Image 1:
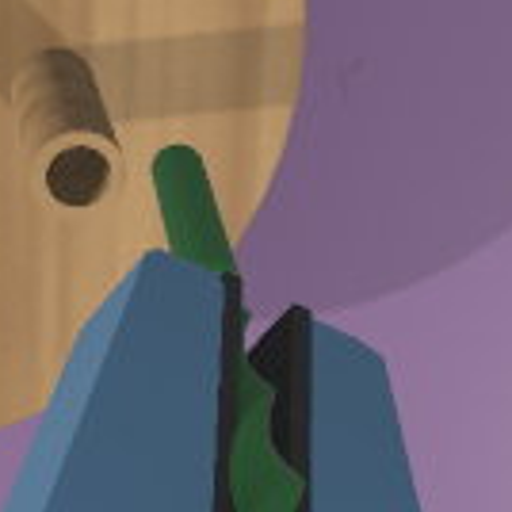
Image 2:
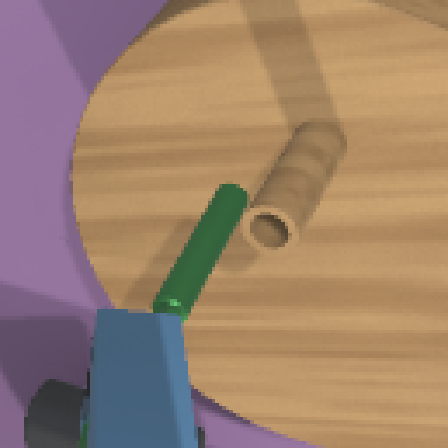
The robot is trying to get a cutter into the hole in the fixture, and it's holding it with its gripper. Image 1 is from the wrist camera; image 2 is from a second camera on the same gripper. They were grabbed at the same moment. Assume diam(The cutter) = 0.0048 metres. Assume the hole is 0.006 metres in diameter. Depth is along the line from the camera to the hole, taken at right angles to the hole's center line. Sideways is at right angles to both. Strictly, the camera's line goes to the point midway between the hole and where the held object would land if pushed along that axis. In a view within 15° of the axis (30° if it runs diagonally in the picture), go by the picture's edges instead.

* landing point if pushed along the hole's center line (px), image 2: [241, 182]
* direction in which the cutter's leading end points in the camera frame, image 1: [-0.17, -0.38, 0.91]
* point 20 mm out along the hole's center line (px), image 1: [105, 266]
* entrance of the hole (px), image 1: [79, 176]
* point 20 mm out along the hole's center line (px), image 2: [219, 315]
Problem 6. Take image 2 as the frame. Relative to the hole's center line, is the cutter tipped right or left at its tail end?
right
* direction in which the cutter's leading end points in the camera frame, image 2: [0.38, -0.61, 0.69]
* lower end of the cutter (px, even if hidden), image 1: [176, 166]
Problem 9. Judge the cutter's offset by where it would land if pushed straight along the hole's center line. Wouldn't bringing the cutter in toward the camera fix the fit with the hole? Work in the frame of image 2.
No
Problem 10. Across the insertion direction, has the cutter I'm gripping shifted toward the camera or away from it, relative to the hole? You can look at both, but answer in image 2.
It has shifted toward the camera.
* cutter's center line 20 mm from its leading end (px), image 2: [183, 285]
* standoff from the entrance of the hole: 3.3 mm
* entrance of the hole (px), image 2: [269, 230]
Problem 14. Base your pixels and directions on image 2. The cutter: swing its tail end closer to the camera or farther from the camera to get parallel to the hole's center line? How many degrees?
closer, 1°
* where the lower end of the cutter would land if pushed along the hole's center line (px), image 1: [171, 154]
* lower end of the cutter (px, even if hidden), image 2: [233, 195]
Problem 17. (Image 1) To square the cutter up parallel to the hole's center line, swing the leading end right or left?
left
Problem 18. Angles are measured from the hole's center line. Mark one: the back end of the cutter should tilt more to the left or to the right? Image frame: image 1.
right
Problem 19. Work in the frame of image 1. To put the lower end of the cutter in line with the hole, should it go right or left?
left
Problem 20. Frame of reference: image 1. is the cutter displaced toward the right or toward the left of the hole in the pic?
toward the right
